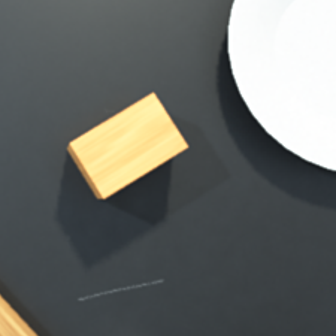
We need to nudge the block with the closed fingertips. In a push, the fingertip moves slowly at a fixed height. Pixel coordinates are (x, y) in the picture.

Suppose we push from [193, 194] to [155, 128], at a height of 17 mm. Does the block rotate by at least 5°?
Yes
